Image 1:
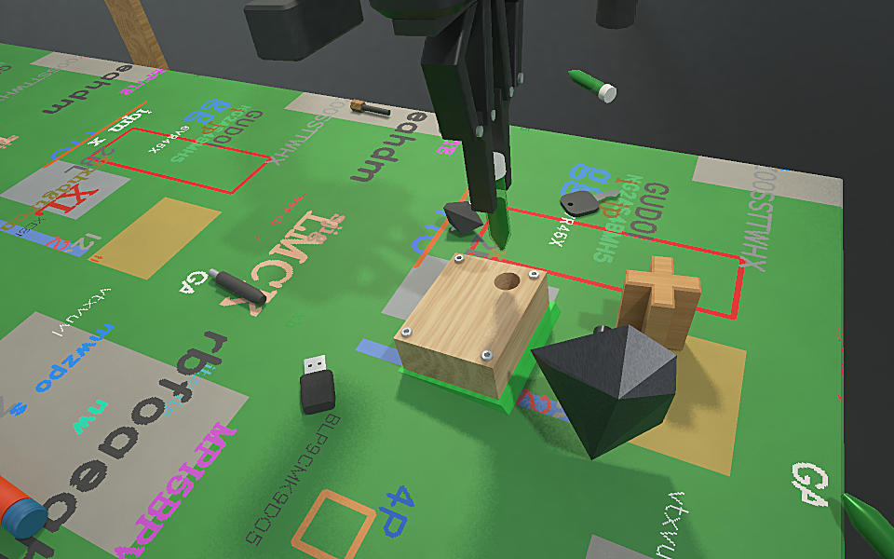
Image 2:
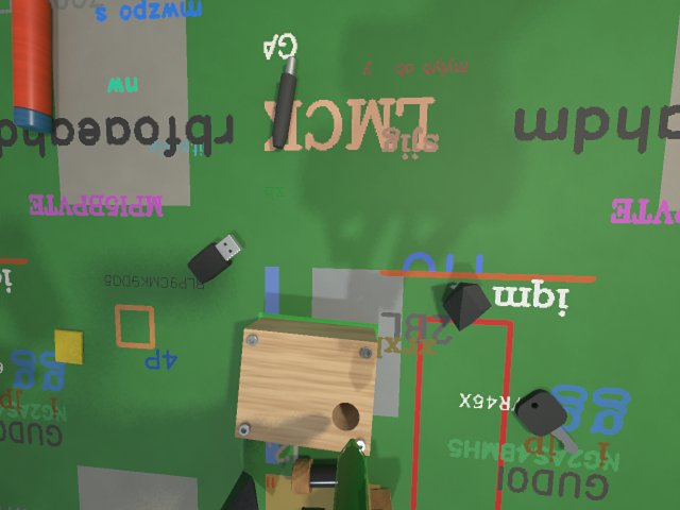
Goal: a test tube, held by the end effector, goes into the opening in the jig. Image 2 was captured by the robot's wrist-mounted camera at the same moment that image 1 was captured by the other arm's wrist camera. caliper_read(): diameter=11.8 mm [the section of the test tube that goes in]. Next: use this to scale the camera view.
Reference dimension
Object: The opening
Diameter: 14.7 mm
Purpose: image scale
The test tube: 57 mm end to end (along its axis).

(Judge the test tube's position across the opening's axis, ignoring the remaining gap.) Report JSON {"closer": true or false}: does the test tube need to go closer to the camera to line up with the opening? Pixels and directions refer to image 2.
{"closer": false}
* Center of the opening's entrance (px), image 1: (507, 281)
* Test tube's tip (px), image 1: (502, 249)
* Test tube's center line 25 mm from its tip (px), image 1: (497, 212)
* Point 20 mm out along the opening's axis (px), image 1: (503, 254)
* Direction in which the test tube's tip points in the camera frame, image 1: [0.17, 0.73, 0.66]
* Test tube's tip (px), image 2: (352, 441)
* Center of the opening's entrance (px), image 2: (345, 416)
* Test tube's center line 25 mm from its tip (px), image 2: (351, 497)
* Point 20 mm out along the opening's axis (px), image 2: (343, 446)
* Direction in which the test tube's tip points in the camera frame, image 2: [0.07, 0.03, 1.00]
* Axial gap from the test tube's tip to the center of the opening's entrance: 20 mm
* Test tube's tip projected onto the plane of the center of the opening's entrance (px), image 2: (353, 413)
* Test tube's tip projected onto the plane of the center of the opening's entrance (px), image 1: (505, 276)

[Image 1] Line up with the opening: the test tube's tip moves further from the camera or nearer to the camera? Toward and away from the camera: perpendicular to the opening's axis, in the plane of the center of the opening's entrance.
Nearer
